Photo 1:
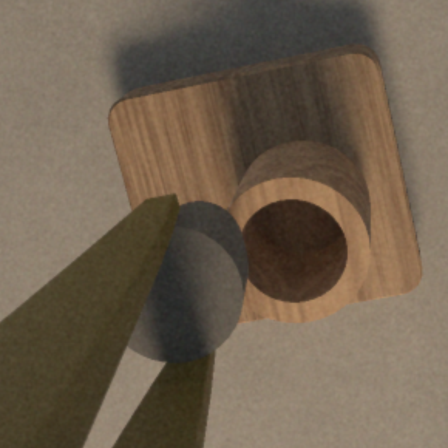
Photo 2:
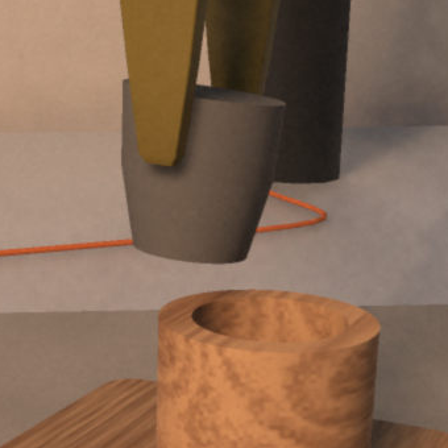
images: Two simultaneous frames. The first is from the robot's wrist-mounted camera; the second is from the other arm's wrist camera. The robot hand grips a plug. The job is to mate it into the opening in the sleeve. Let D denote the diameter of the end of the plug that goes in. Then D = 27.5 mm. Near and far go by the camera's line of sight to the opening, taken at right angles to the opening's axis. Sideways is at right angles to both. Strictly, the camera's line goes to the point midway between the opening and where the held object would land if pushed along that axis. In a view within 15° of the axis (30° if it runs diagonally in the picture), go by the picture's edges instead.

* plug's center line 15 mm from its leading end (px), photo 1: [187, 267]
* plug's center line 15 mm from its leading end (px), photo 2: [198, 171]
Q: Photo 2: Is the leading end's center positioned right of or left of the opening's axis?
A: left
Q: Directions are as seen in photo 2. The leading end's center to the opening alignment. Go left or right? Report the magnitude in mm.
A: 15 mm right
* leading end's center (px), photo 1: [200, 242]
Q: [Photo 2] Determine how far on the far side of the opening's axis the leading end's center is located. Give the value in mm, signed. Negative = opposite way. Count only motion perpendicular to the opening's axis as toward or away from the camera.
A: 17
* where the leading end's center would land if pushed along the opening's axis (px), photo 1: [207, 229]
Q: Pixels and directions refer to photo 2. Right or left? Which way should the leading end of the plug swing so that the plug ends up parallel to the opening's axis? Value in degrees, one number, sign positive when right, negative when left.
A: 3.8
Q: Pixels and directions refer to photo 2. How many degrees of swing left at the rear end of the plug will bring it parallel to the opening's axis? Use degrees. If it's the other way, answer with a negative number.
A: 3.8
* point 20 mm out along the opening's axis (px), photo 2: [276, 209]
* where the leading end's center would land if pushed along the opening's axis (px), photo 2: [189, 289]
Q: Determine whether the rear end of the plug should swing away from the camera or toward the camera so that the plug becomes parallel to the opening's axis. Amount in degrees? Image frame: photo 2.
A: 1.9 degrees toward
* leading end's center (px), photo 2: [190, 250]
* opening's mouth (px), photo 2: [270, 318]
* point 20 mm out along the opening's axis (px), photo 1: [283, 290]
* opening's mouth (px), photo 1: [292, 251]
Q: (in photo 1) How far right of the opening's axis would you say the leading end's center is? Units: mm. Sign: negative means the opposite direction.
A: -22
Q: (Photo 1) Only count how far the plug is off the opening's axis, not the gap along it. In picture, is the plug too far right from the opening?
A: No
